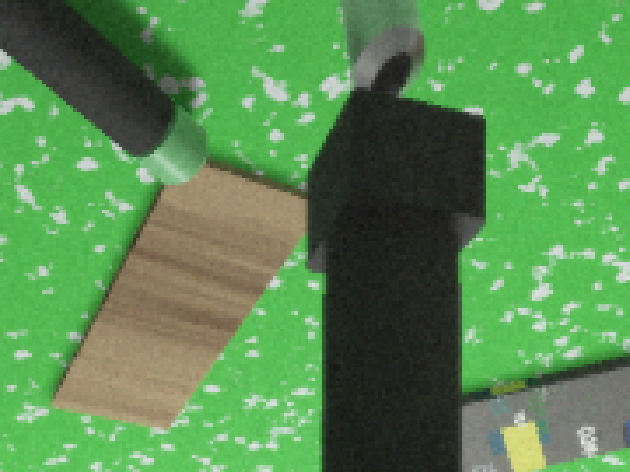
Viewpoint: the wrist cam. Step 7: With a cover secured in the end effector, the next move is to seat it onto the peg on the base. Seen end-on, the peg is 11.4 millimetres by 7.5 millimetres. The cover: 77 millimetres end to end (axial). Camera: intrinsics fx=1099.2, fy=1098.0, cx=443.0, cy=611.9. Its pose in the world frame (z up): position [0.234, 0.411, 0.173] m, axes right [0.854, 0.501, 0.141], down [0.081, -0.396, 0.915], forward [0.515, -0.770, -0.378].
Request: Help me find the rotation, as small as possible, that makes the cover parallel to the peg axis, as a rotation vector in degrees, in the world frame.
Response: [-17, -1, 0]
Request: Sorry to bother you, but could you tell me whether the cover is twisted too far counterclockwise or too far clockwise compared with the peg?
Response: Counterclockwise
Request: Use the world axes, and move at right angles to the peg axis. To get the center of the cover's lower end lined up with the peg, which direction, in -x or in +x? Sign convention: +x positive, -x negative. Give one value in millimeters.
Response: 0.0
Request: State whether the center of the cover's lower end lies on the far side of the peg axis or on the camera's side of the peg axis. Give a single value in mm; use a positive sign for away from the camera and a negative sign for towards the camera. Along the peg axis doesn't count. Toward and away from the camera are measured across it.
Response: 1.4
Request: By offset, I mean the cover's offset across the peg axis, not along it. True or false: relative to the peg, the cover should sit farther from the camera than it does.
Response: False
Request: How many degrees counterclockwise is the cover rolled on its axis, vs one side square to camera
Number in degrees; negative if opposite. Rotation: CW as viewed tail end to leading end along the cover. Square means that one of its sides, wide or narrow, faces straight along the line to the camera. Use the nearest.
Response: -19
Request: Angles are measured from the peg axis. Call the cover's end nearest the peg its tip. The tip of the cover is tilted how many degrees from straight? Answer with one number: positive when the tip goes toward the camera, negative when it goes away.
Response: +14°
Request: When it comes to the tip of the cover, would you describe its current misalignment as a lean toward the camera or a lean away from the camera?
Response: Toward
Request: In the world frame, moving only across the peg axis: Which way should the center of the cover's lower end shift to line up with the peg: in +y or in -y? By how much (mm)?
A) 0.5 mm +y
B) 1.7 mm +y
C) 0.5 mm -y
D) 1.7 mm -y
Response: B
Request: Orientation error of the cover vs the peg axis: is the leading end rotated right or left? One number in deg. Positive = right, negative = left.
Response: 9
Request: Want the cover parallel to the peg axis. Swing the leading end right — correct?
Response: No
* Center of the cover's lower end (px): (393, 146)
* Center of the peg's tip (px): (390, 79)
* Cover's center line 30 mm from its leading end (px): (391, 408)
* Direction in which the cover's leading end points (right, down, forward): [0.00, -0.99, 0.13]
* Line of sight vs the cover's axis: 60°
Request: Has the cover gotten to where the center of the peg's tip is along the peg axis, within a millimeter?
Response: No
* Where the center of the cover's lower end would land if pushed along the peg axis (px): (383, 91)
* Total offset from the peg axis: 1.7 mm
